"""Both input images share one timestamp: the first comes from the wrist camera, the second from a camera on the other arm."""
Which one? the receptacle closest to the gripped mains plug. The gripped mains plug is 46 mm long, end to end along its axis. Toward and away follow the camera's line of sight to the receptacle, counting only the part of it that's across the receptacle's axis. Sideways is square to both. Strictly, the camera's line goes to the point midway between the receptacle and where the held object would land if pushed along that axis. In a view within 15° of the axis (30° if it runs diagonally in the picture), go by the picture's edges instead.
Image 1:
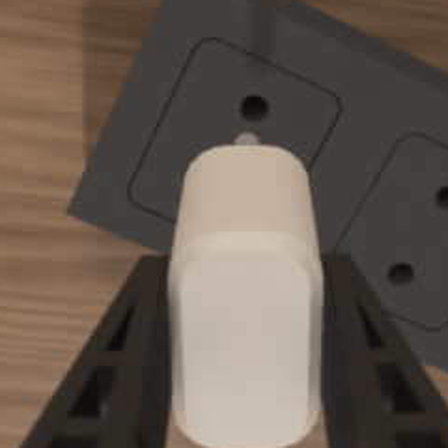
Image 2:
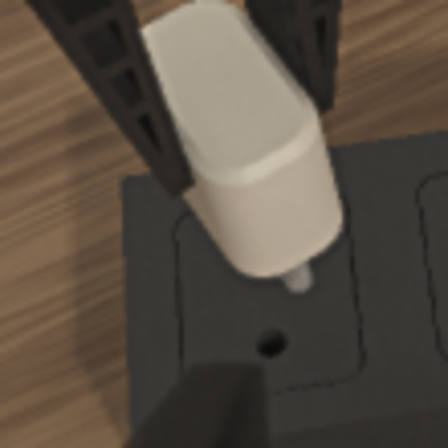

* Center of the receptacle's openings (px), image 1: [232, 151]
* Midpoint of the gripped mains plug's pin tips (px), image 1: [247, 195]
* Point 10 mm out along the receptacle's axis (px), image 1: [231, 171]
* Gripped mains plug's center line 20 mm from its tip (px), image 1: [246, 252]
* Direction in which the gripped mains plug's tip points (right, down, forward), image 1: [-0.01, -0.38, 0.92]
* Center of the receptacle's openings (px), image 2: [267, 293]
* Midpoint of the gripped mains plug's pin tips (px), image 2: [268, 239]
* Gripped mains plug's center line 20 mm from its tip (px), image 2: [248, 176]
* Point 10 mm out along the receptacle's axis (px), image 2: [257, 264]
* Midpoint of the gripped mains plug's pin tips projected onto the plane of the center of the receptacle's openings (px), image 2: [284, 290]
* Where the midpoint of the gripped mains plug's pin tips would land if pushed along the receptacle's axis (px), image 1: [247, 156]

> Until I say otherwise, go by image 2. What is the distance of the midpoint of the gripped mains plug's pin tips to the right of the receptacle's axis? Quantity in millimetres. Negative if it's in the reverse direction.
3.0

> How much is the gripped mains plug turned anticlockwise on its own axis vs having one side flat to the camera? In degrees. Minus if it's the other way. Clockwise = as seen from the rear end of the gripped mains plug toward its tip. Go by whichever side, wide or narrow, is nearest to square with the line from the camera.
15

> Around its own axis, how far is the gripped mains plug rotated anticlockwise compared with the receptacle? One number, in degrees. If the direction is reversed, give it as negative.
26
